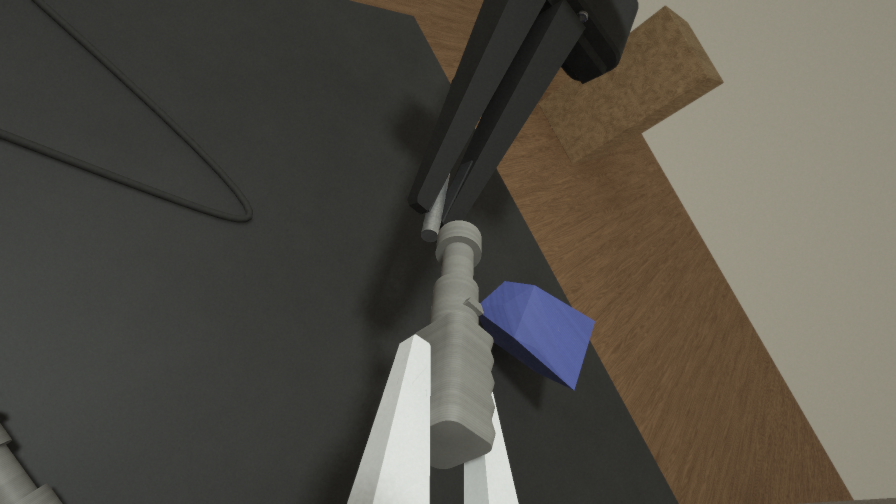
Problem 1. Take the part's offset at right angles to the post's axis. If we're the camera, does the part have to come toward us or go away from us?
away from us

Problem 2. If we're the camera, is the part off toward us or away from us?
toward us

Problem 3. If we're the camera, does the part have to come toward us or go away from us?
away from us

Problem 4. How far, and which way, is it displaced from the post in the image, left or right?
9.5 mm right

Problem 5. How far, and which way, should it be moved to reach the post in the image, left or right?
9.5 mm left

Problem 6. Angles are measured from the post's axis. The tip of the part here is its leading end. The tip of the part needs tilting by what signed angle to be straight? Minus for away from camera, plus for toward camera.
+7.6°

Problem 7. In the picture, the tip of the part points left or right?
left
